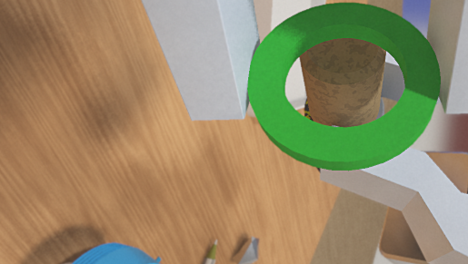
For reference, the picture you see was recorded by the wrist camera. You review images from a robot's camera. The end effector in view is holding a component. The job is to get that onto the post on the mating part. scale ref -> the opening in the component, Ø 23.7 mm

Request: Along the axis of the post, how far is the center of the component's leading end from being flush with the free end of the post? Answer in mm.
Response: 10 mm
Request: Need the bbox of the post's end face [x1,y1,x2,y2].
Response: [305, 16, 378, 73]
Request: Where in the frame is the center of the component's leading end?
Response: [345, 83]
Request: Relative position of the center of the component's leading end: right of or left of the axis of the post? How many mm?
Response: 0 mm
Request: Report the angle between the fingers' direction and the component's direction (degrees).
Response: 23 degrees
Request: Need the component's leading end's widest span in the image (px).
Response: 183 px
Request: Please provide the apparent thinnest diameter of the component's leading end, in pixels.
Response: 154 px
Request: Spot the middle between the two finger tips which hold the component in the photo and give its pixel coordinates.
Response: [345, 84]
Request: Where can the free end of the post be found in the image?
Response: [342, 43]
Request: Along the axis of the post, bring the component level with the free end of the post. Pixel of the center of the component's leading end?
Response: [345, 109]
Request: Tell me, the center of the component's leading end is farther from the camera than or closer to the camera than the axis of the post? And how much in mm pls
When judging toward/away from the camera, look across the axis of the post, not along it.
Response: closer, 19 mm
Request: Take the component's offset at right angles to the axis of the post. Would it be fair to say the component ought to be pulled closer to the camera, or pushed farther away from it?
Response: pushed
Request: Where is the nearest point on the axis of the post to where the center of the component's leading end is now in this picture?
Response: [341, 14]
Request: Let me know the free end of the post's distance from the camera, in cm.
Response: 9.6 cm
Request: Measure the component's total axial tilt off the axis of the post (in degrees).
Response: 1 degree
